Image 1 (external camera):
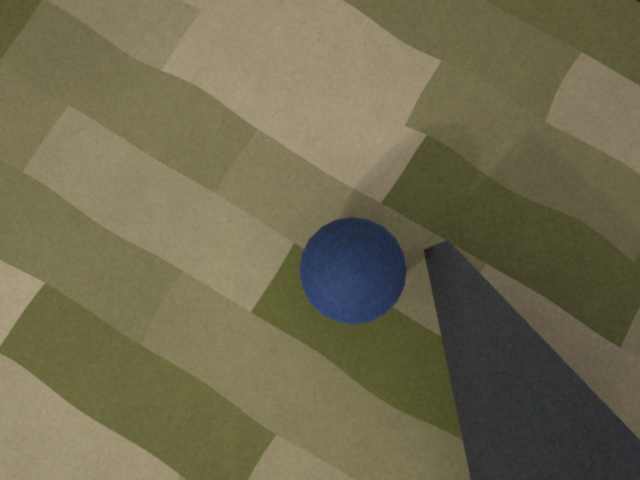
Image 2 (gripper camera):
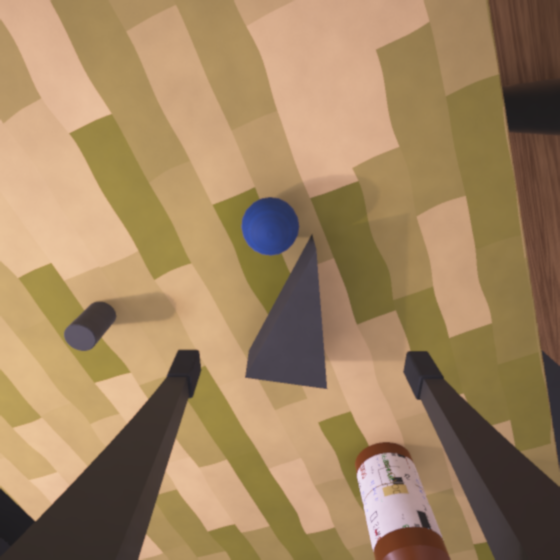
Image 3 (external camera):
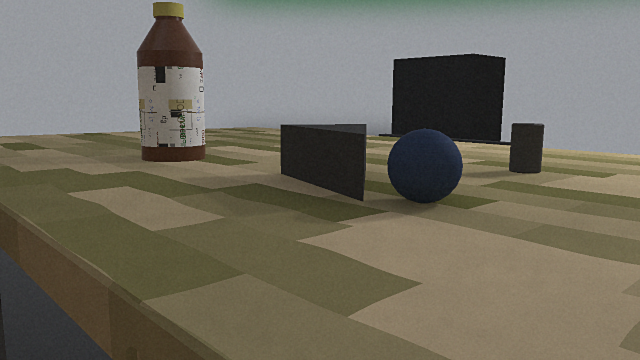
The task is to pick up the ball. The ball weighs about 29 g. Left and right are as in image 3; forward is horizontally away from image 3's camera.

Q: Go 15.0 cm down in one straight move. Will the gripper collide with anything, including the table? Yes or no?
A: No
